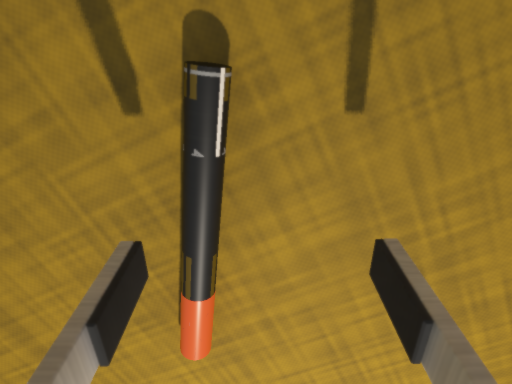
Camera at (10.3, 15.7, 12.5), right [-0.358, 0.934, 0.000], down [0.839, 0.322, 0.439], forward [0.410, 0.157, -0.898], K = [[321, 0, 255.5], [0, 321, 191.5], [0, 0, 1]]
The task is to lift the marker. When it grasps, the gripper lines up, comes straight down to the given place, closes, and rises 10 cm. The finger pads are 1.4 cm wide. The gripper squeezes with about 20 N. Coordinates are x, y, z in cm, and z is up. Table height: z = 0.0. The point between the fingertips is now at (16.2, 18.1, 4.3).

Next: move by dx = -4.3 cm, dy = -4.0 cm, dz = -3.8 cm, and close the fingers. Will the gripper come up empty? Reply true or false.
false

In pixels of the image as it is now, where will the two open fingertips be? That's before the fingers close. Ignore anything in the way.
(92, 62) and (298, 60)

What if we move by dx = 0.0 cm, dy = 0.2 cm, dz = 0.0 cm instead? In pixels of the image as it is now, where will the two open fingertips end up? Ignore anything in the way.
(151, 260) and (376, 258)

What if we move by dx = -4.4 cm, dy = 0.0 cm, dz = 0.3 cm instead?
(180, 133) and (464, 130)
